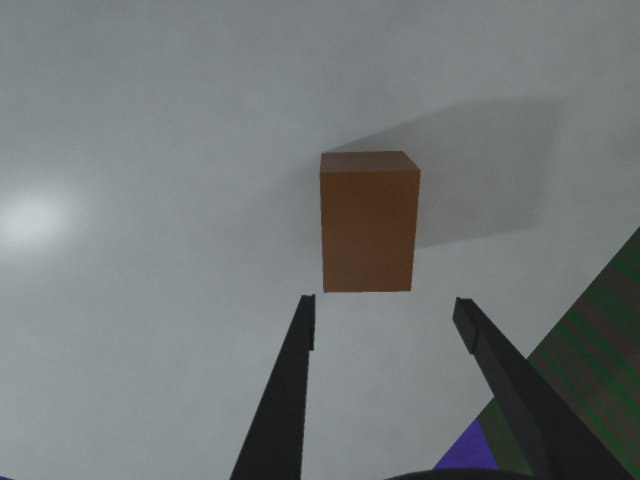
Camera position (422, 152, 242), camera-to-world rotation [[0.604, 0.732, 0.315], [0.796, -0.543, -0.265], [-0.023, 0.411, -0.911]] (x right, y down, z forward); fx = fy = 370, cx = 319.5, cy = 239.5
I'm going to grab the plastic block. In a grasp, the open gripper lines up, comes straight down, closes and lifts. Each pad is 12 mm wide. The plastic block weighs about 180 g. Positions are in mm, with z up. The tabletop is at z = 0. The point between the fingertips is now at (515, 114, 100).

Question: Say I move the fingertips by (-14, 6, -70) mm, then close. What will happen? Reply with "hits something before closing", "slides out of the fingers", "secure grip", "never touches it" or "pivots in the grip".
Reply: secure grip
